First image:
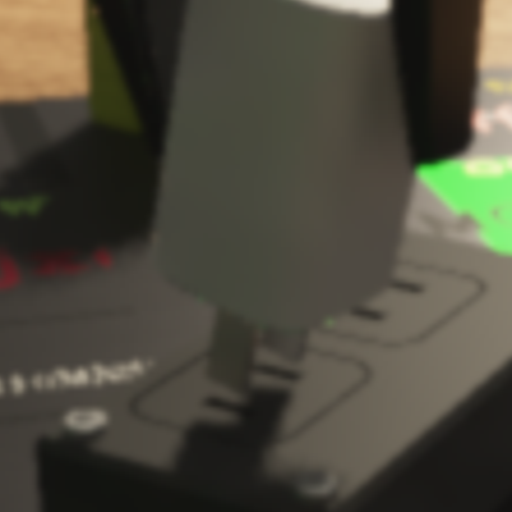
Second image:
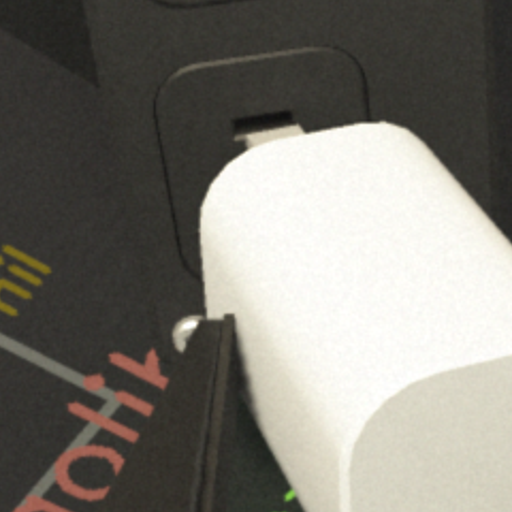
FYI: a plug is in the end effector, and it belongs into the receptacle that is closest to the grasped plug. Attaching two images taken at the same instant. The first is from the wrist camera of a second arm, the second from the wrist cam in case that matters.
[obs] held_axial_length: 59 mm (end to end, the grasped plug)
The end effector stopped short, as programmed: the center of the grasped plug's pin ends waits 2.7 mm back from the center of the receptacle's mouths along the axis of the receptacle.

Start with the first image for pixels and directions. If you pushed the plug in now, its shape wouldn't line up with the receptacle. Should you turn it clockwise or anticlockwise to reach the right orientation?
Turn it anticlockwise.
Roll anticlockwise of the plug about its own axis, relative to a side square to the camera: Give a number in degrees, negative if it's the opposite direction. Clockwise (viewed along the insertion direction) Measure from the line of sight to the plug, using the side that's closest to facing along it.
-31
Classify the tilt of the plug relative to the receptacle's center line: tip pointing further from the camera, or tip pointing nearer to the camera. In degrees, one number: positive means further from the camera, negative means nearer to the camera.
7
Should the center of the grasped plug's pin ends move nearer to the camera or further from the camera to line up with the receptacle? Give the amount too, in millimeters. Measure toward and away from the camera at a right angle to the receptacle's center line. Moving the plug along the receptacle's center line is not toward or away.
0.1 mm nearer
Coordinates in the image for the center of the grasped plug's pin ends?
(254, 370)
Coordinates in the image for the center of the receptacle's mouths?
(253, 388)
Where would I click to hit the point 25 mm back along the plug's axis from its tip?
(284, 210)
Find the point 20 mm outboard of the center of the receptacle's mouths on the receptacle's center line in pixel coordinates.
(250, 254)
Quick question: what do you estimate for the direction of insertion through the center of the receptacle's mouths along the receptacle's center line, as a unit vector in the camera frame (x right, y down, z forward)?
[-0.03, 0.89, 0.45]
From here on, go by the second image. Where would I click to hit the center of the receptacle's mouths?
(270, 171)
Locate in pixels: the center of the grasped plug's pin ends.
(274, 182)
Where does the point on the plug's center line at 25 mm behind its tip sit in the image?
(349, 292)
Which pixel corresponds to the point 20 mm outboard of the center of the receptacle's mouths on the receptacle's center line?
(291, 263)
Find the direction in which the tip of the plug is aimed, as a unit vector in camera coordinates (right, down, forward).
[-0.37, -0.56, 0.74]
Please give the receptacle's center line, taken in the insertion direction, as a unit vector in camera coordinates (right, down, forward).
[-0.17, -0.61, 0.78]
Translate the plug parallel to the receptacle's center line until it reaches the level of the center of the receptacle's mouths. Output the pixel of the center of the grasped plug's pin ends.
(271, 170)
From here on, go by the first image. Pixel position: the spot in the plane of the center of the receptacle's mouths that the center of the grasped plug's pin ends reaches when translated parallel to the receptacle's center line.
(254, 388)
